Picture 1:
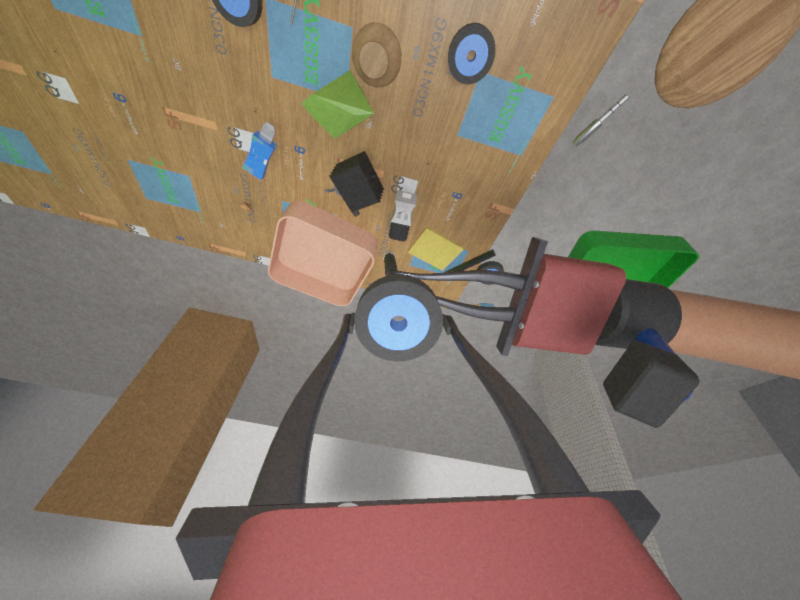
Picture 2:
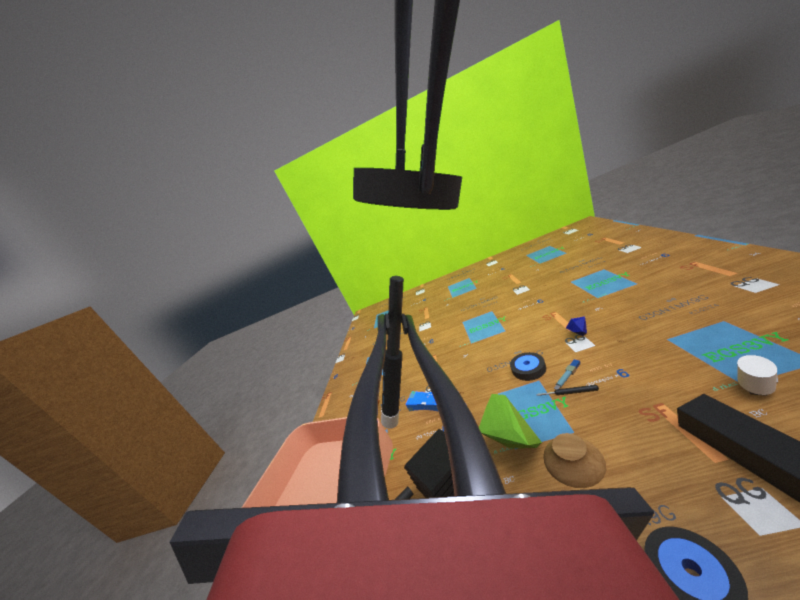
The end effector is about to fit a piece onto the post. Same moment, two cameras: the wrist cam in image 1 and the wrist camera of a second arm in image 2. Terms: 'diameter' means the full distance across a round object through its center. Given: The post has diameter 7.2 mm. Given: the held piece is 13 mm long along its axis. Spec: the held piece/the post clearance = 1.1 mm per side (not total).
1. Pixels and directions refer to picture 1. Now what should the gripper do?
Swing the piece's back end 3° to the right and 3° further from the camera, pivoting on its leading end. Move the piece 2 mm further from the camera. Then guide it straight on.
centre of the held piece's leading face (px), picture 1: (398, 313)
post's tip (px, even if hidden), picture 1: (394, 293)
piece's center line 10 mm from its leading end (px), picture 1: (398, 321)
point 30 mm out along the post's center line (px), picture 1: (397, 313)
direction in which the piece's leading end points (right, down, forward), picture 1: [-0.02, -0.36, 0.93]
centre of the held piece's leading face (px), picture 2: (405, 204)
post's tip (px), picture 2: (396, 277)
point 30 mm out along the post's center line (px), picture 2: (399, 216)
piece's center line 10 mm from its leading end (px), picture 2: (407, 179)
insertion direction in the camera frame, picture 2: [-0.05, 0.90, 0.43]
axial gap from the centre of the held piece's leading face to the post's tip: 35 mm
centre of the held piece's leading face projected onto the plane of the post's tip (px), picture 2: (401, 277)
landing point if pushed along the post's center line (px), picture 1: (394, 290)
